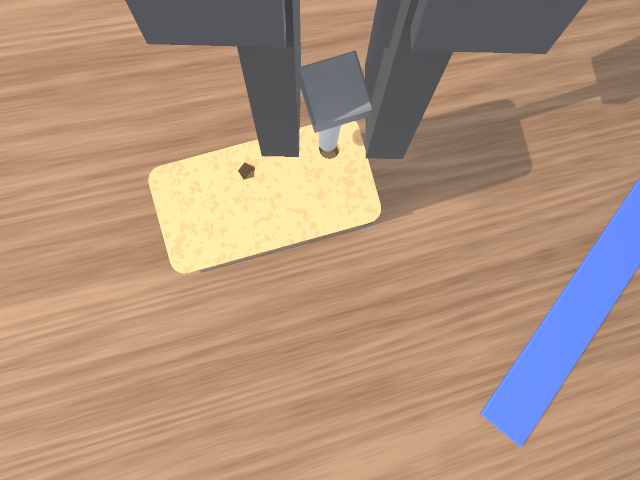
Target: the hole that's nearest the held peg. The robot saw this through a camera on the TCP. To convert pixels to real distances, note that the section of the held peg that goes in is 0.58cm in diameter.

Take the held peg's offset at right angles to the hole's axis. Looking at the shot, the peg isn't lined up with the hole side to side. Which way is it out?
Left

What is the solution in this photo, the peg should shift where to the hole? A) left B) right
B

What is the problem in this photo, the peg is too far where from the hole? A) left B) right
A
